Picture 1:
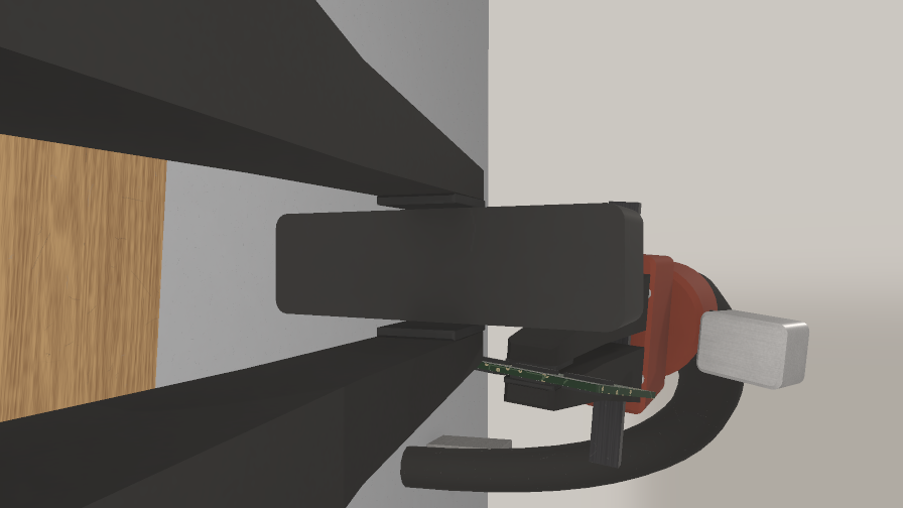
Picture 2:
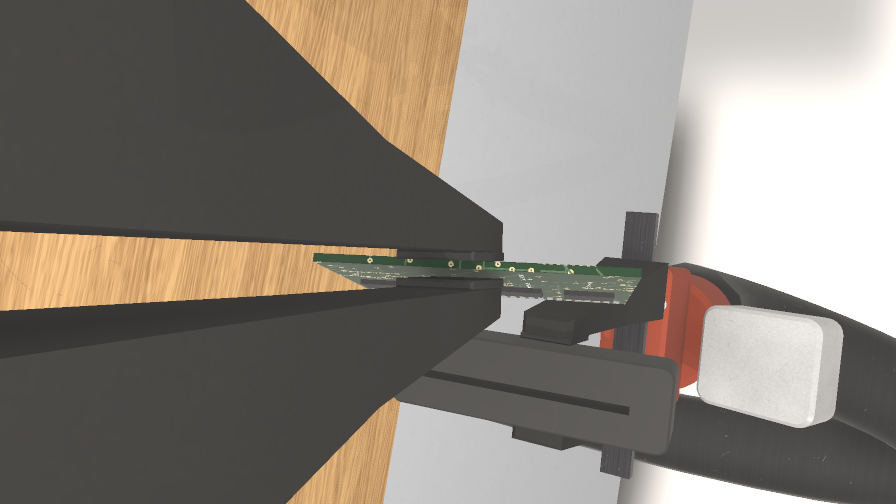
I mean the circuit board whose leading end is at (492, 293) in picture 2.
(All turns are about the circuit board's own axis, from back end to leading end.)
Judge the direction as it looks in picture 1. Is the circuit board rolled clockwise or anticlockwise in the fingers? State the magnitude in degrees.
anticlockwise, 1 degree
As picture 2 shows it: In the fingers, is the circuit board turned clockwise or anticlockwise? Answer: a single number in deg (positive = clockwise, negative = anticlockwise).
+1
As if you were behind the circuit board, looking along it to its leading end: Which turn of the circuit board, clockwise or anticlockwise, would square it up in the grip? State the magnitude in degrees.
anticlockwise, 1 degree
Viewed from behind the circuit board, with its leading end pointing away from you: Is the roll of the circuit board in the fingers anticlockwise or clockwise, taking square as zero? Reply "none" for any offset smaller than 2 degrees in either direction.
none
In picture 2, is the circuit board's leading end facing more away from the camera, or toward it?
away
